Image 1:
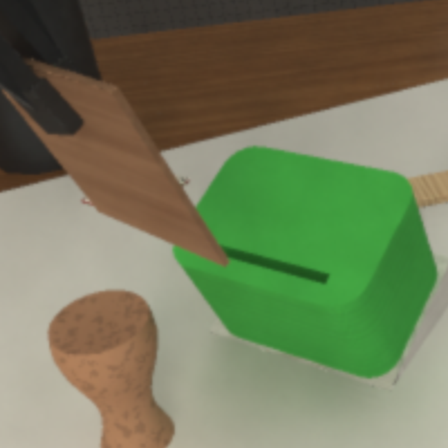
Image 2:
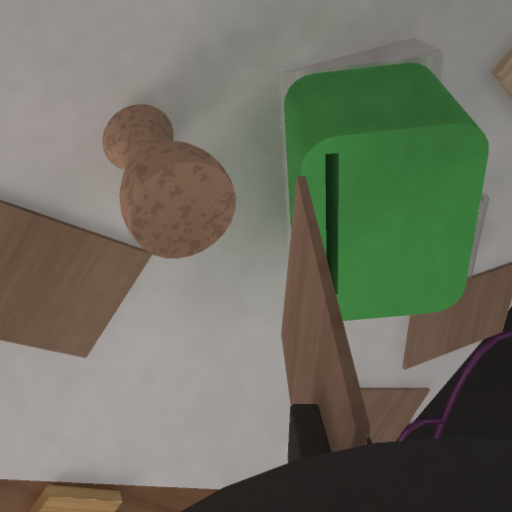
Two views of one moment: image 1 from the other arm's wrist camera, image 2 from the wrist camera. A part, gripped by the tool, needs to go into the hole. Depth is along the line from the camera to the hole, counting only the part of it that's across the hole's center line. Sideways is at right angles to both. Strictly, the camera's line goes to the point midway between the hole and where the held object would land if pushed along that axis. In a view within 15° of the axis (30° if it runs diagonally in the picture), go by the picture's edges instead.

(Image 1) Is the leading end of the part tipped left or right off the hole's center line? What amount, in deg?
0°
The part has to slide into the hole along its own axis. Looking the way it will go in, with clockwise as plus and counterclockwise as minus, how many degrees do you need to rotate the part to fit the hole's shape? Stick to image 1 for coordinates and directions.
-7°
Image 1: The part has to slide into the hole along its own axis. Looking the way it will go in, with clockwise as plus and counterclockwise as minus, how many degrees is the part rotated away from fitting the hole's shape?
+7°
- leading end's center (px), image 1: [161, 235]
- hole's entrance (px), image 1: [254, 259]
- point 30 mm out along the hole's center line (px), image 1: [221, 203]
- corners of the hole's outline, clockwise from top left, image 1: [190, 237], [330, 274], [325, 284], [184, 245]
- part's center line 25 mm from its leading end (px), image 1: [123, 183]
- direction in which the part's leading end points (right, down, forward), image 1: [0.26, 0.58, 0.77]
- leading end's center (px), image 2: [292, 262]
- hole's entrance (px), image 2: [332, 230]
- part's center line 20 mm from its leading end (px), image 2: [301, 316]
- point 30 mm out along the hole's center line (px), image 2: [350, 293]
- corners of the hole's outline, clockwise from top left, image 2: [325, 154], [338, 152], [338, 294], [326, 295]
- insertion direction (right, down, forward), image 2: [-0.01, -0.57, 0.82]
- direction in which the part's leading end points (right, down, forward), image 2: [0.00, -0.58, 0.82]
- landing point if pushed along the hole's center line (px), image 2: [280, 201]
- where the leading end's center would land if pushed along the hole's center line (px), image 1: [199, 288]
